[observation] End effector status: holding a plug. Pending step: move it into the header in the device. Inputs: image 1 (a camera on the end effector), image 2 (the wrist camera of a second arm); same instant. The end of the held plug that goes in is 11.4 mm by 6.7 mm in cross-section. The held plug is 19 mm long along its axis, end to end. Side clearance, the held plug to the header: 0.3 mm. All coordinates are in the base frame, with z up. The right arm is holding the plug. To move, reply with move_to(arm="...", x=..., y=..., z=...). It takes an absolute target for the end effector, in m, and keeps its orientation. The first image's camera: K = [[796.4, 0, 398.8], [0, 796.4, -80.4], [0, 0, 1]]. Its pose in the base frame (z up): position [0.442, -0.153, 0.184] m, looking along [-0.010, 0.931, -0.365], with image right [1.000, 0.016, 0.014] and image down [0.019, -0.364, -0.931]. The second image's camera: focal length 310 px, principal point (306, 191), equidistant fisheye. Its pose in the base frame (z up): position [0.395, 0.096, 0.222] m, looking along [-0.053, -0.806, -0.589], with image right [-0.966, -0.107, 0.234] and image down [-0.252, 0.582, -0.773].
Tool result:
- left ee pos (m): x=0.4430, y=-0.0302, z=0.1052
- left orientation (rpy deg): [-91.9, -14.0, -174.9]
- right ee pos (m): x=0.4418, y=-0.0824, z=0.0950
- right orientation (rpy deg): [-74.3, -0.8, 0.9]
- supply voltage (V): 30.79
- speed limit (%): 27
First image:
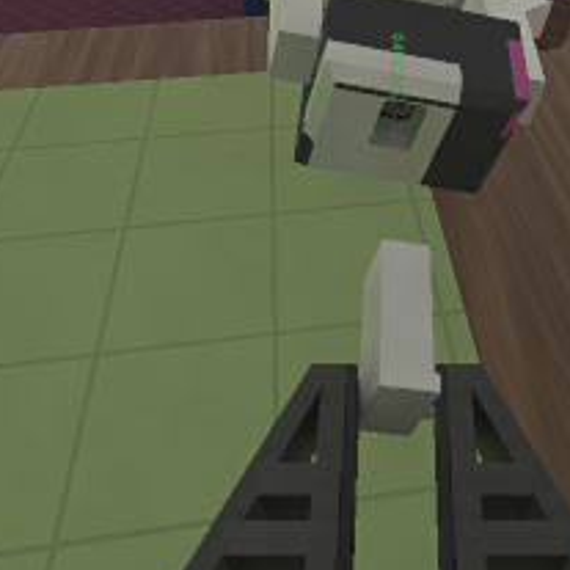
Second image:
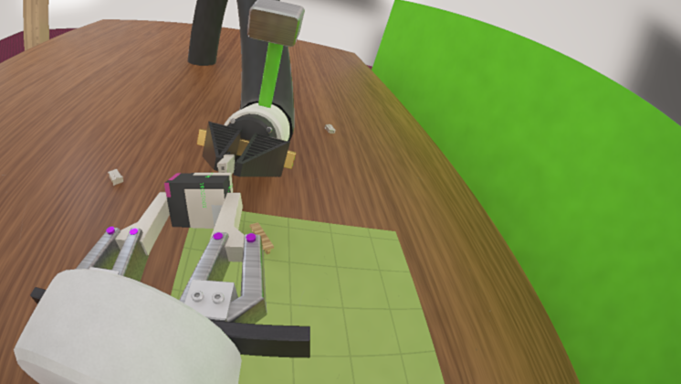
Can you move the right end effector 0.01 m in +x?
move_to(arm="right", x=0.4518, y=-0.0824, z=0.0950)
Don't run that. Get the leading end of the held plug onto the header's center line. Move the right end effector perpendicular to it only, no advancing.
move_to(arm="right", x=0.4420, y=-0.0817, z=0.0924)
